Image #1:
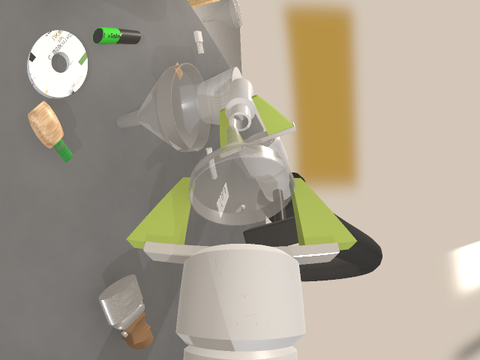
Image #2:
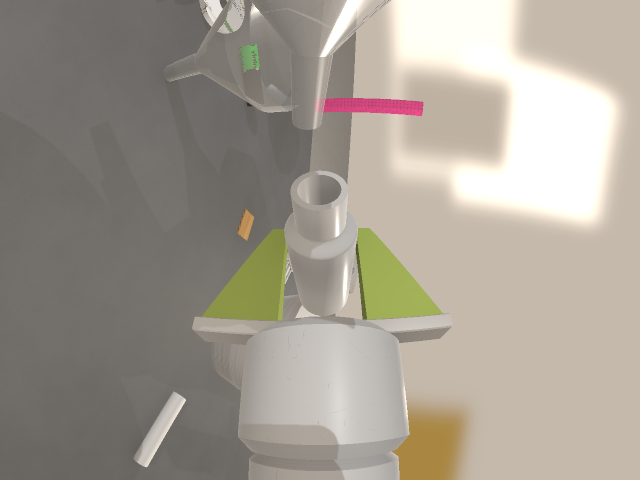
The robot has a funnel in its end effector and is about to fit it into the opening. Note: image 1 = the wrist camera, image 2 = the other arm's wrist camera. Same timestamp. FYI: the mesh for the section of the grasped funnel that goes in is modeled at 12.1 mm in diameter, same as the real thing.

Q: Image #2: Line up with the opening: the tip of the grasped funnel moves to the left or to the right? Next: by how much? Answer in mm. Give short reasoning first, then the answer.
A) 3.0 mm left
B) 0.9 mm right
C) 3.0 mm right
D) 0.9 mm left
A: Tip at (306,122), opening at (319,189)
Gap along the axis ≈ 24.8 mm
Pushed straight in, it lands at (310,176)
Its miss has a component of 7.8 px to the left
Scale that way ≈ 2.6 px/mm
Offset = 7.8 / 2.6 = 3.0 mm
=> C

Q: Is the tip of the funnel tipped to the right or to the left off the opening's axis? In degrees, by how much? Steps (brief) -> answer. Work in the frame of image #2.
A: Tip at (306,122)
30 mm back along its center line: (313,36)
If it were straight, that would be at (301,35)
The difference has a component of 12.0 px to the right
At about 3.64 px/mm, that's 12.0 / 3.64 = 3.3 mm
Its rear end leans asin(3.3 / 30) = 6° that way, so its tip points to the left
=> left, 6 deg

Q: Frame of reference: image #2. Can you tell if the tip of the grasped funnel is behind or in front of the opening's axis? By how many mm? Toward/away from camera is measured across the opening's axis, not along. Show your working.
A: Image #2: tip at (306,122), opening at (319,189)
Image #1: tip at (232,130), opening at (239,121)
Let g be the gap along the axis, d the offset away from image #2's camera, and s the offset to the right in image #2
s ≈ -3.0 mm
In image #2 it looks 23.1 mm out along the axis: 0.73 g + 0.69 d + 0.01 s = 23.1
In image #1 it looks 7.9 mm out along the axis: 0.49 g - 0.76 d - 0.42 s = 7.9
Solving: g = 24.8 mm, d = 7.3 mm
=> behind, 7.3 mm

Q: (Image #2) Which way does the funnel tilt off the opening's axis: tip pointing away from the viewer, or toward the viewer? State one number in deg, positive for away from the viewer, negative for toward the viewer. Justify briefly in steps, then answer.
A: Tip at (306,122)
30 mm back along its center line: (313,36)
If it were straight, that would be at (301,35)
The difference has a component of 1.0 px toward the viewer
At about 0.58 px/mm, that's 1.0 / 0.58 = 1.7 mm
Its rear end leans asin(1.7 / 30) = 3° that way, so its tip points away from the viewer
=> 3
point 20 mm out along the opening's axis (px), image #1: (239,132)
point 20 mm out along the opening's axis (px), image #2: (317,145)
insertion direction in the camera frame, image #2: [0.03, 0.58, 0.81]
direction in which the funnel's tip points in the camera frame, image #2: [-0.08, 0.53, 0.84]
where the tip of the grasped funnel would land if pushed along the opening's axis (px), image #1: (233,117)
